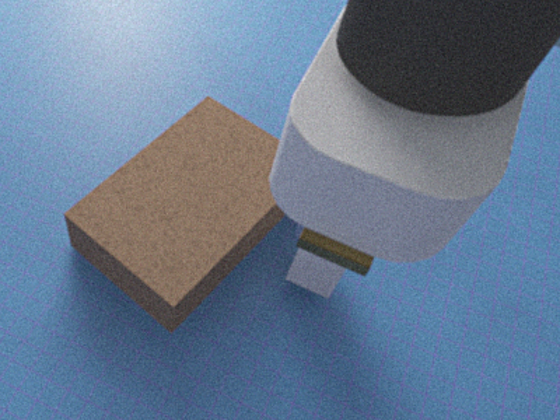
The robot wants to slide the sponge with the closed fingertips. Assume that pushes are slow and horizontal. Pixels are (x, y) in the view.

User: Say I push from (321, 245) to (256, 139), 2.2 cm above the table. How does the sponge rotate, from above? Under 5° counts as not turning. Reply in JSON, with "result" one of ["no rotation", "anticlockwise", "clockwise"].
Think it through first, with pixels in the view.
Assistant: In the view, it goes mostly up.
The center of mass is at (191, 204). Projected to the push's height, it's at (192, 196).
The push's line passes right of the center of mass.
Pushing up, right of the center of mass, turns it counterclockwise.
Answer: {"result": "anticlockwise"}
